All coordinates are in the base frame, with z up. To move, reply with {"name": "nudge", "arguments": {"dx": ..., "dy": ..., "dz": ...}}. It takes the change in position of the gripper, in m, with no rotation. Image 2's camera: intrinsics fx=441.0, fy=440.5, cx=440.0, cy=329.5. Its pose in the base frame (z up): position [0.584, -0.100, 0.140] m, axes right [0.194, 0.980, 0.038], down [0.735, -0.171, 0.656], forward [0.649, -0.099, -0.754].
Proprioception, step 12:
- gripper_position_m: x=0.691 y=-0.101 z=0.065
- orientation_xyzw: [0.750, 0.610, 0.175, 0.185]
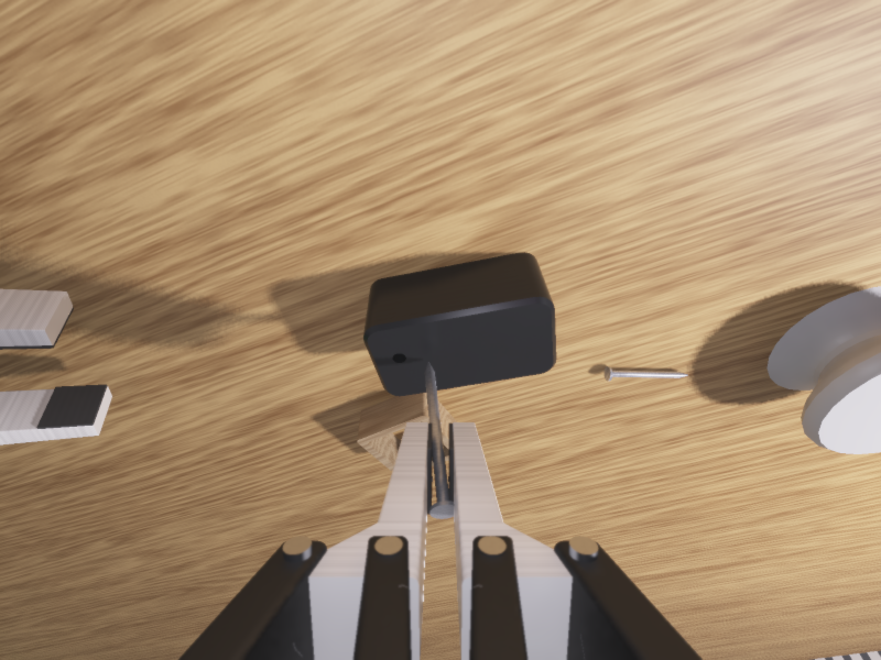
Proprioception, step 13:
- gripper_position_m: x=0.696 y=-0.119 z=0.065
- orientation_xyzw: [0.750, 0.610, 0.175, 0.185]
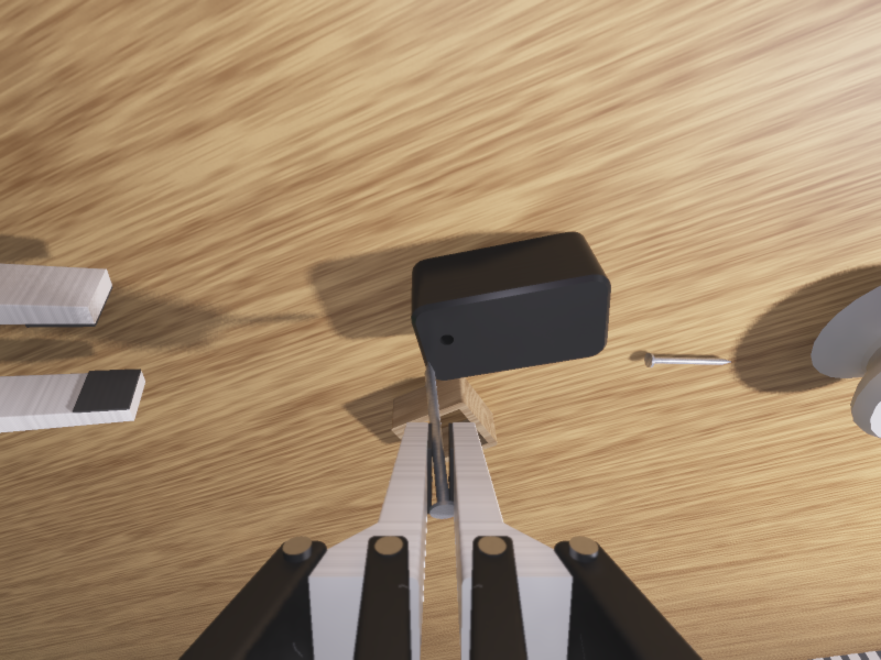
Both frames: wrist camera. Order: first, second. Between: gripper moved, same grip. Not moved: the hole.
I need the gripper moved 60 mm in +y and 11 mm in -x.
{"name": "nudge", "arguments": {"dx": -0.011, "dy": 0.060, "dz": 0.000}}

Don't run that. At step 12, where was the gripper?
x=0.691 y=-0.101 z=0.065
